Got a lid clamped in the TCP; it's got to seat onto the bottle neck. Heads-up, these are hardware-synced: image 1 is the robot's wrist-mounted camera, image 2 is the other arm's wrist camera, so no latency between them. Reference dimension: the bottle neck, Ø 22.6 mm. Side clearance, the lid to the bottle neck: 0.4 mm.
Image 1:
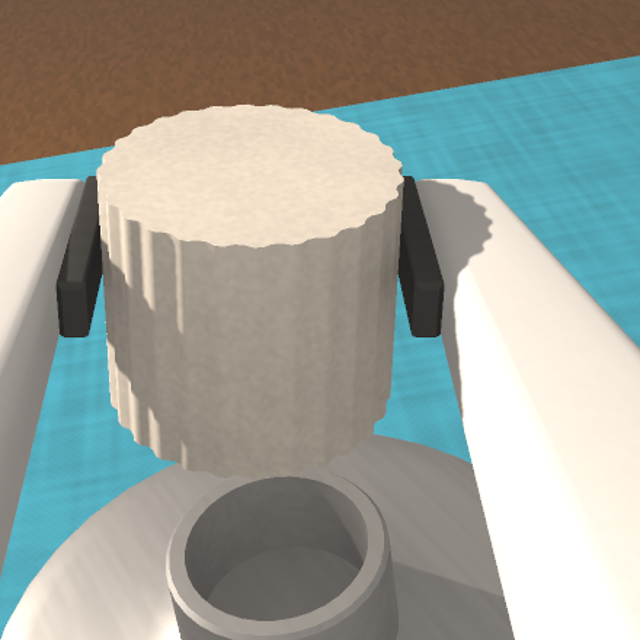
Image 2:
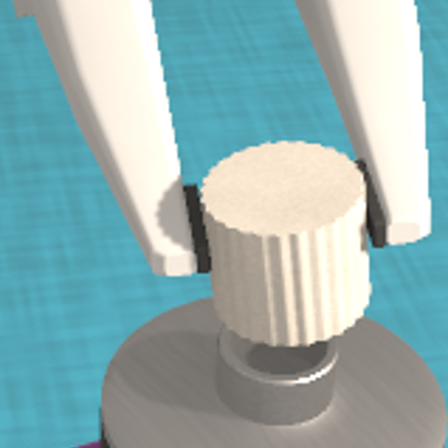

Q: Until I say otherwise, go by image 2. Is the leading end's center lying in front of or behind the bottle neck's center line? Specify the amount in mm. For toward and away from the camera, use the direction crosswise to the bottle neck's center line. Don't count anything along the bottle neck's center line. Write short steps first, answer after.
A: Image 2: leading end at [291, 295], bottle neck at [278, 342]
Image 1: leading end at [250, 378], bottle neck at [275, 543]
Let g be the gap along the axis, d the offset away from image 2's camera, and s the offset to the right in image 2
s ≈ 1.6 mm
In image 2 it looks 8.5 mm out along the axis: 0.77 g + 0.64 d = 8.5
In image 1 it looks 15.3 mm out along the axis: 0.71 g - 0.67 d + 0.23 s = 15.3
Solving: g = 15.7 mm, d = -5.6 mm
=> In front, 5.6 mm
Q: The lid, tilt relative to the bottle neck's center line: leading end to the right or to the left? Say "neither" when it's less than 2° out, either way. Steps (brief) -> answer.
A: Leading end at [291, 295]
20 mm back along its center line: [283, 204]
If it were straight, that would be at [299, 203]
The difference has a component of 16.5 px to the left
At about 5.89 px/mm, that's 16.5 / 5.89 = 2.8 mm
Its rear end leans asin(2.8 / 20) = 8° that way, so its leading end points to the right
=> Right
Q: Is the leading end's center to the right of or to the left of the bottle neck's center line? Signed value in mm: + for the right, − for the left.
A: 1.6
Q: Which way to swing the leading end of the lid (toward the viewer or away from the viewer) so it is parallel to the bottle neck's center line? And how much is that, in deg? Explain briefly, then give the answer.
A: If it were straight, the lid would be seen about 52° from end-on
It's seen about 51° from end-on
Its rear end leans 52 - 51 = 1° toward the viewer, so its leading end points away from the viewer
=> Toward, 1°
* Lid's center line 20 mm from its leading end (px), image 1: [250, 202]
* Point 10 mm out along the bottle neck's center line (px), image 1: [262, 465]
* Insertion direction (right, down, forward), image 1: [0.14, 0.91, 0.38]
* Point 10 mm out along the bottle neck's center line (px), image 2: [281, 300]
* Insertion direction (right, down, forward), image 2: [-0.01, 0.83, 0.56]
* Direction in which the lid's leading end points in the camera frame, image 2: [0.13, 0.82, 0.55]
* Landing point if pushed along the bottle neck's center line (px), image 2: [284, 362]
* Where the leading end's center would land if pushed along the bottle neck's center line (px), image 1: [271, 500]
